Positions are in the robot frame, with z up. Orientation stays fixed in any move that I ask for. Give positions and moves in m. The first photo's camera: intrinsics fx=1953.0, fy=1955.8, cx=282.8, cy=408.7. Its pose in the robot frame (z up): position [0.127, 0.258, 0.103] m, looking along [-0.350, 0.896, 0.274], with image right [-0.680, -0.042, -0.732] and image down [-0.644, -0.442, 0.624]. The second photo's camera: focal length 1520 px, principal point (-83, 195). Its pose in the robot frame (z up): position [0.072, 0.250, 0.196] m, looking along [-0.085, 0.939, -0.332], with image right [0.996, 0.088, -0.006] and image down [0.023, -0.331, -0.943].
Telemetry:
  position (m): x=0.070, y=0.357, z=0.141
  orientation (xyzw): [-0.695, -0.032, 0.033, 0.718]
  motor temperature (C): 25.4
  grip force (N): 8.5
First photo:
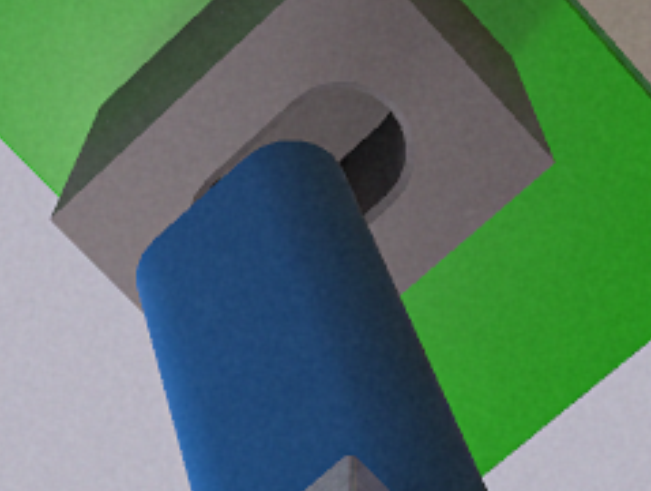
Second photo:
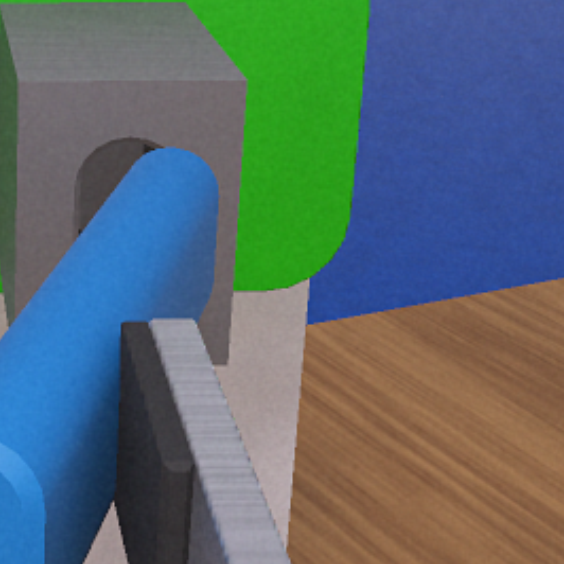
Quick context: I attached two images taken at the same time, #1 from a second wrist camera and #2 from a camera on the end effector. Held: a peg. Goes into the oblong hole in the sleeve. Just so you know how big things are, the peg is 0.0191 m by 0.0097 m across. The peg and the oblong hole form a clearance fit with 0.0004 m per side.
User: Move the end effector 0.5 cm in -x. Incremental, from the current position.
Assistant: x=-0.005, y=0.000, z=0.000
